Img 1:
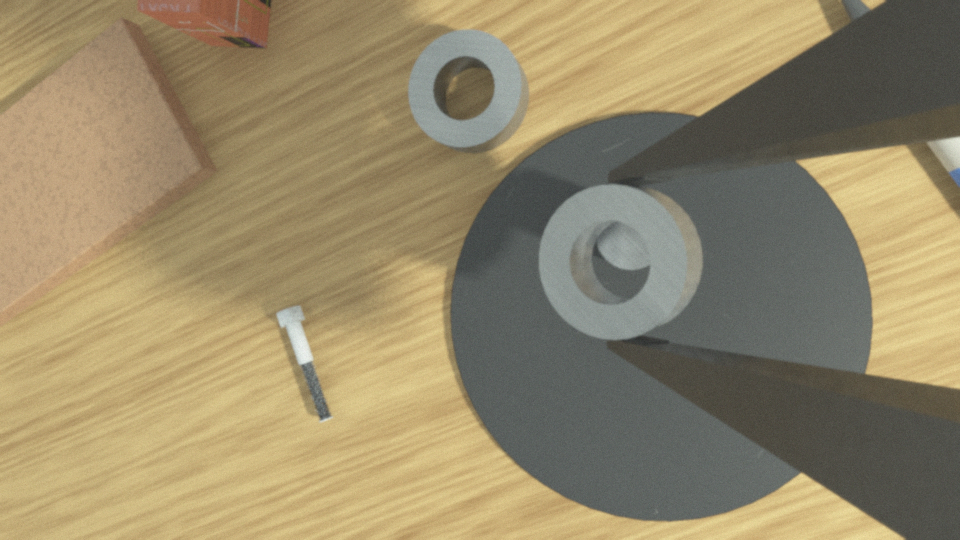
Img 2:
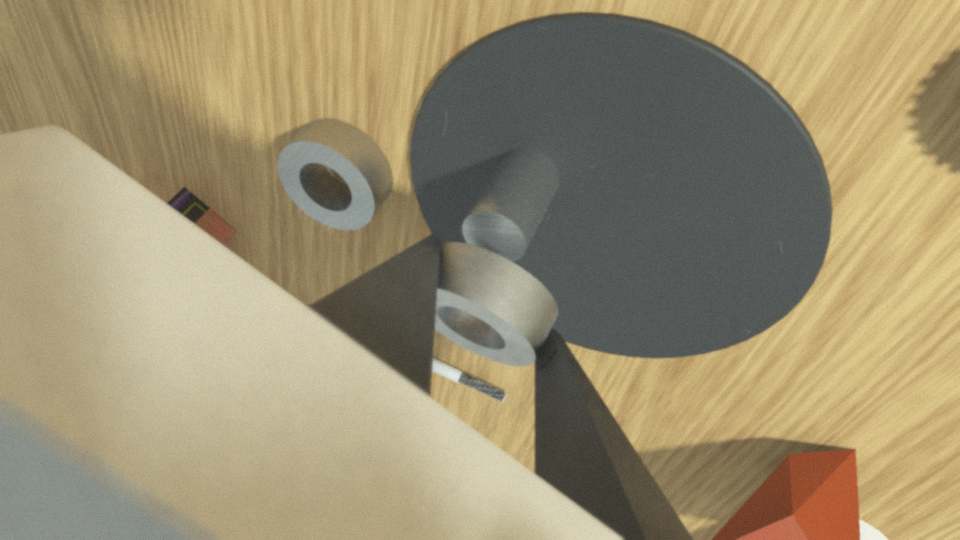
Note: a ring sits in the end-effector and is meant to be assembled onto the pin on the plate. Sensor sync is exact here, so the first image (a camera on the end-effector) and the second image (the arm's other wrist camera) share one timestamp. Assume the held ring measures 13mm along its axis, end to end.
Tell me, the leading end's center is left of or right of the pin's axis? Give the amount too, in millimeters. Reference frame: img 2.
Right, 5.8 mm
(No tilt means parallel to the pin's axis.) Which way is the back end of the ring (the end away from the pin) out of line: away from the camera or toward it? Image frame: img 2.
Away from the camera
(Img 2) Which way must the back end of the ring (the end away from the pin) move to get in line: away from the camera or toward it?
Toward it
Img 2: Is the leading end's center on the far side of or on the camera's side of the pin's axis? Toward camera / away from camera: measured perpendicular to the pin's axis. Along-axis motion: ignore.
Far side
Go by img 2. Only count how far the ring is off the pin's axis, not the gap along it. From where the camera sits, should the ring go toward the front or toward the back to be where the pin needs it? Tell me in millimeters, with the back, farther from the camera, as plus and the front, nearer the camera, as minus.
-1.5 mm
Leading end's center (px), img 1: (628, 259)
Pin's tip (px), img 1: (631, 235)
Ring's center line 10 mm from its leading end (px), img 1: (613, 261)
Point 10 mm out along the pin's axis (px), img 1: (629, 233)
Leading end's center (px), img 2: (495, 284)
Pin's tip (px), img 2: (493, 237)
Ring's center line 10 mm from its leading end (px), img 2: (476, 317)
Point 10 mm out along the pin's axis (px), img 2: (479, 263)
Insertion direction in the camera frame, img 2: [0.38, -0.67, 0.64]
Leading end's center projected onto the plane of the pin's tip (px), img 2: (511, 252)
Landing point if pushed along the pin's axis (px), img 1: (630, 259)
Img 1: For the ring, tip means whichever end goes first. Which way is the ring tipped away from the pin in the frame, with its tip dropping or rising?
rising
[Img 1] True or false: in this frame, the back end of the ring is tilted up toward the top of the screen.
False
